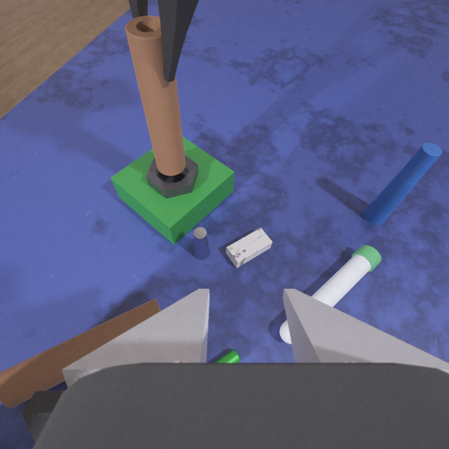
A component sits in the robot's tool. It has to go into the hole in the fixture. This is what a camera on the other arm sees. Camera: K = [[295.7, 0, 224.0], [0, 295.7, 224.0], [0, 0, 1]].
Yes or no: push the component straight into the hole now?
Yes. It's lined up and straight, so push it straight in.
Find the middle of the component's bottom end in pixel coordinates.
(171, 164)
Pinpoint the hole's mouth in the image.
(172, 170)
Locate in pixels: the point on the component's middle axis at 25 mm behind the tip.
(167, 143)
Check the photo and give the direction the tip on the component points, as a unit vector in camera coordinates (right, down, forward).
[-0.04, 0.51, 0.86]
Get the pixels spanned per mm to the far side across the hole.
0.9
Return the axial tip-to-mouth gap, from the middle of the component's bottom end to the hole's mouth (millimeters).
7.2
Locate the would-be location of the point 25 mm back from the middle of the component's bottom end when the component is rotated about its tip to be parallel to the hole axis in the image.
(167, 143)
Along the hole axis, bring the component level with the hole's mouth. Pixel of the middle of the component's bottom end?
(172, 170)
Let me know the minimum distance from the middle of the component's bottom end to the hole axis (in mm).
0.0
